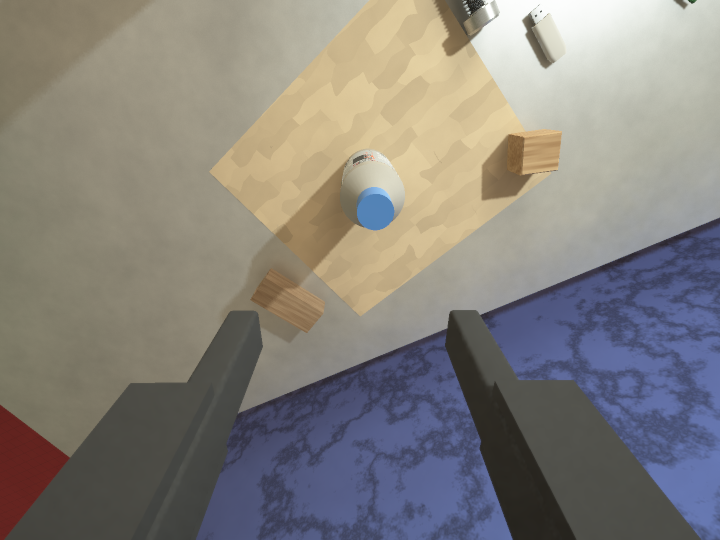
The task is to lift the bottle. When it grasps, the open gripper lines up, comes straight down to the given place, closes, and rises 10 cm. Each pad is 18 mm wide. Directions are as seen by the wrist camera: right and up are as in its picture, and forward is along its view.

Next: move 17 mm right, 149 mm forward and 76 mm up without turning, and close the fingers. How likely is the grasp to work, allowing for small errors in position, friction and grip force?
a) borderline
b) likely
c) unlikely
b

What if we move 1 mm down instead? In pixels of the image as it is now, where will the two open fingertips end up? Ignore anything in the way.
(260, 331) and (446, 330)

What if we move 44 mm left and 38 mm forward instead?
(195, 316) and (341, 316)

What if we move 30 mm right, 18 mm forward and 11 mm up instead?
(340, 297) and (504, 297)

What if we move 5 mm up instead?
(260, 317) and (446, 316)

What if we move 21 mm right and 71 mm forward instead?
(329, 309) and (451, 309)

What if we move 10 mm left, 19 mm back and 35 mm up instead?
(213, 234) and (430, 234)

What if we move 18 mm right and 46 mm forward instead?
(320, 315) and (459, 314)

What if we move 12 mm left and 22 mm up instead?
(230, 274) and (417, 273)
